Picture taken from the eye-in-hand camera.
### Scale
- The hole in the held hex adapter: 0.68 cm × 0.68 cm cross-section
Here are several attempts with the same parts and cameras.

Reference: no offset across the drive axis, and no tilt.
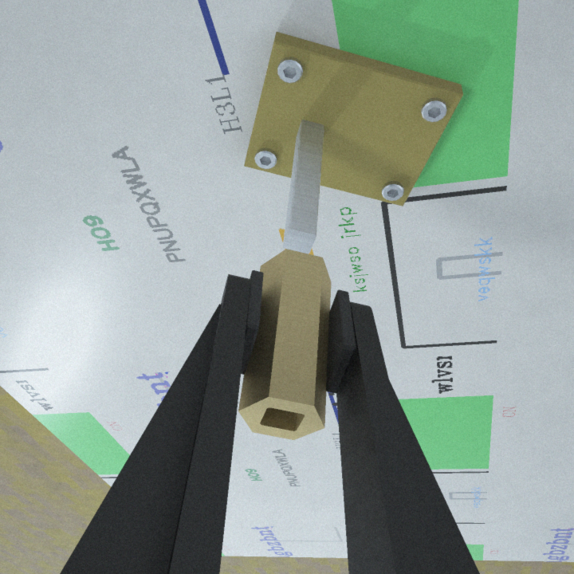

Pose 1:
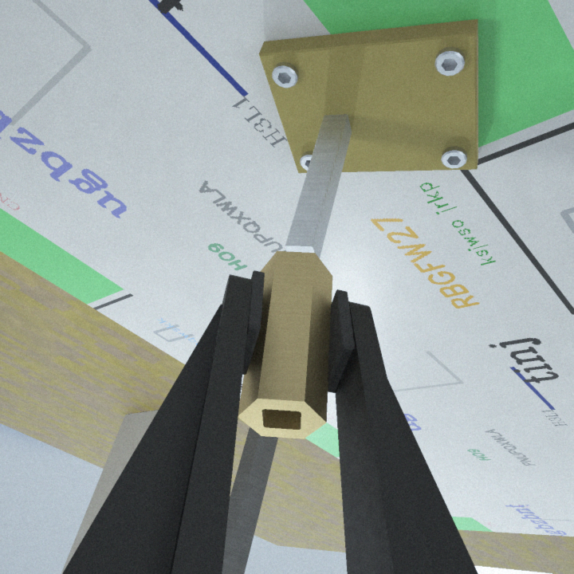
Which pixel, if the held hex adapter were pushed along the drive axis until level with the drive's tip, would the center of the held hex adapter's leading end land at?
(301, 254)

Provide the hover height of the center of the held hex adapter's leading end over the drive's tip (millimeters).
4.9
